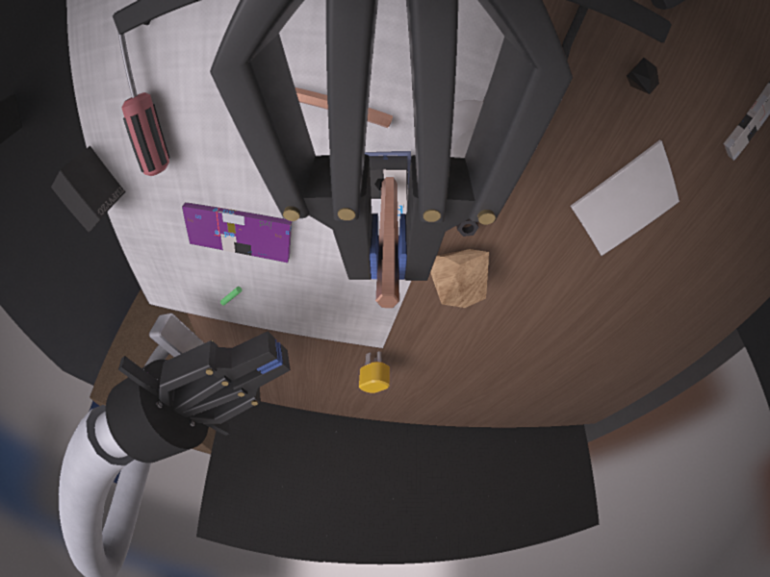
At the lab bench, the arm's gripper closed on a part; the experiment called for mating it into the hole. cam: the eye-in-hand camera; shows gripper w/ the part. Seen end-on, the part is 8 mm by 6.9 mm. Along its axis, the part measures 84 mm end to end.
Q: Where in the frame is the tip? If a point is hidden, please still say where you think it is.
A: [389, 182]

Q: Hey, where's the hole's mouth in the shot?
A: [382, 184]

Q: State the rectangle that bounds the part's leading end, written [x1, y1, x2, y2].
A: [383, 177, 395, 187]

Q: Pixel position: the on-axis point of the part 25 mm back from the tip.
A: [389, 206]

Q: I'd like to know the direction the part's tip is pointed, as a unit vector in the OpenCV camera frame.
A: [0.02, -0.73, 0.68]

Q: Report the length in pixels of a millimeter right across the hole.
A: 1.8

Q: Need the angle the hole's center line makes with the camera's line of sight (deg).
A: 31°

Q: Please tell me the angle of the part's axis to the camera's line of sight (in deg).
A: 27°

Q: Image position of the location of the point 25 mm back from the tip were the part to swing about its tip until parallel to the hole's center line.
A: [384, 208]

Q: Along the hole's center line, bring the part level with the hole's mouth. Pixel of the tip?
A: [389, 181]

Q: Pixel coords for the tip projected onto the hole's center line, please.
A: [382, 185]

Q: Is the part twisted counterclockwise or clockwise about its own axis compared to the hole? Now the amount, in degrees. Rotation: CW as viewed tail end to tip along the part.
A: clockwise, 3°

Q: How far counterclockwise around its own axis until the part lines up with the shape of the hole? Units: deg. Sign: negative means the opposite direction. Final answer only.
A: 3

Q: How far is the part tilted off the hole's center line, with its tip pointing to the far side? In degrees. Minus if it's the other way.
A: 3

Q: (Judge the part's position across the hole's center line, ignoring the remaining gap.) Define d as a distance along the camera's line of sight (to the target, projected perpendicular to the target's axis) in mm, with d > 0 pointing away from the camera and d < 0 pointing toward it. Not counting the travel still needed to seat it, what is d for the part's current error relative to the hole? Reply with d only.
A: -2.9

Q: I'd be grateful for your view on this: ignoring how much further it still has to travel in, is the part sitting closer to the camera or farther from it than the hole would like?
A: closer

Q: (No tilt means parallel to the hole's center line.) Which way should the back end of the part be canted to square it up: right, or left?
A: It should be canted left.

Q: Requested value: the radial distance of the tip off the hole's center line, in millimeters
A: 4.7 mm
